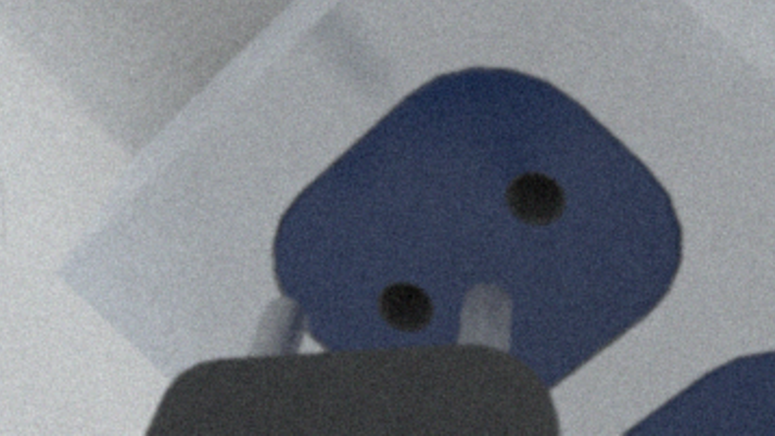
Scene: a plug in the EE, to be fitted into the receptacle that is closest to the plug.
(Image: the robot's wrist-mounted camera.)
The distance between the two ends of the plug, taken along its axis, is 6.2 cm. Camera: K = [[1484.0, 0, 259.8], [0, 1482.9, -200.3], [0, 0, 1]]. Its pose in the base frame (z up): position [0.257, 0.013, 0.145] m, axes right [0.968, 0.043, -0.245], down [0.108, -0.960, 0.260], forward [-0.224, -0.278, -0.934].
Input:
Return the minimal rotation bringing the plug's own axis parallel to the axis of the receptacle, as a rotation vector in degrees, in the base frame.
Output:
[5, -3, 0]

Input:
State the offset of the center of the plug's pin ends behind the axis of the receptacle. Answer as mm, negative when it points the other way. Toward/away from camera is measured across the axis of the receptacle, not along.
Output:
-0.3

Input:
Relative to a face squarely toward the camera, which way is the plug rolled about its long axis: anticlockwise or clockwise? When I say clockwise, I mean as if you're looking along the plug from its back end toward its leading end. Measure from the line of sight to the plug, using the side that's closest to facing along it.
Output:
anticlockwise

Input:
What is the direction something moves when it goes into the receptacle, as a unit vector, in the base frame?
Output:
[0.00, 0.00, -1.00]

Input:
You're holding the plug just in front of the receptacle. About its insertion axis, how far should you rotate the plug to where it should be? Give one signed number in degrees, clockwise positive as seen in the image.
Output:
-37°

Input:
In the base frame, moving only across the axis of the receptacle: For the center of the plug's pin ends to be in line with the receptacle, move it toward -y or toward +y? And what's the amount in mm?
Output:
-y, 1.2 mm

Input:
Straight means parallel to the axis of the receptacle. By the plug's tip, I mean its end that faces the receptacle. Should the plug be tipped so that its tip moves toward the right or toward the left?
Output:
Its tip should move toward the right.

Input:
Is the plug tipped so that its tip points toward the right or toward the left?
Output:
Its tip points toward the left.

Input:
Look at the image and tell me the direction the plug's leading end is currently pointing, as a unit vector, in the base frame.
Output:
[-0.04, -0.09, -1.00]

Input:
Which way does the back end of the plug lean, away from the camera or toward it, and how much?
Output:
Toward the camera, 5 degrees.
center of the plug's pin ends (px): (385, 309)
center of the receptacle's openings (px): (469, 254)
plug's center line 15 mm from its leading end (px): (364, 401)
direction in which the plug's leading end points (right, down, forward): [0.20, -0.18, 0.96]
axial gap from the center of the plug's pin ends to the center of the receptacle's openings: 13.3 mm
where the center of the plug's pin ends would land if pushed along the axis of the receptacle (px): (407, 232)
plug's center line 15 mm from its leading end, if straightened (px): (355, 413)
